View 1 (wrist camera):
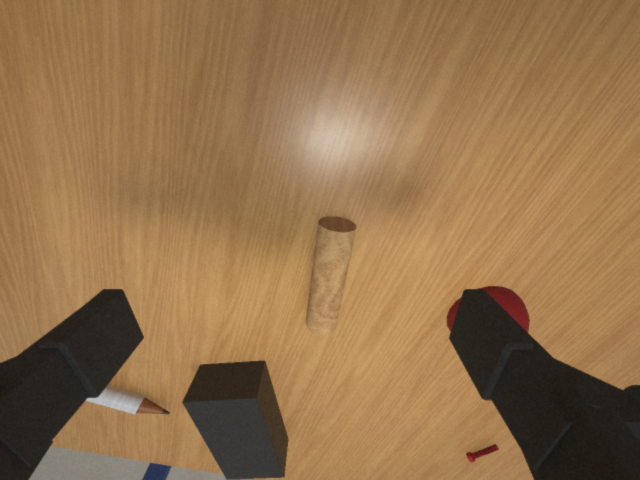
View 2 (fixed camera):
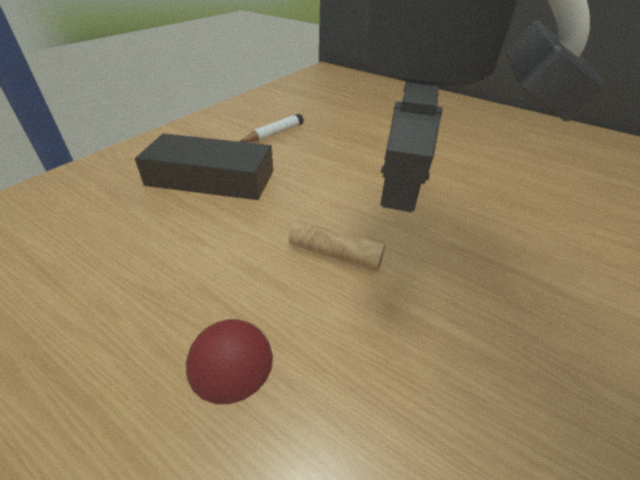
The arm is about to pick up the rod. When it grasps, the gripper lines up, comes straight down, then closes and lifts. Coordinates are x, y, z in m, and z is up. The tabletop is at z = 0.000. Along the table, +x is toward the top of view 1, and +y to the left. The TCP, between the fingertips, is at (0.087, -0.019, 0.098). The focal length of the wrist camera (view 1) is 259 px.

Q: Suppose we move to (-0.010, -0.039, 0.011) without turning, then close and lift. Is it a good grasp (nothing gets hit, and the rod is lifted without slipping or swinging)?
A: Yes
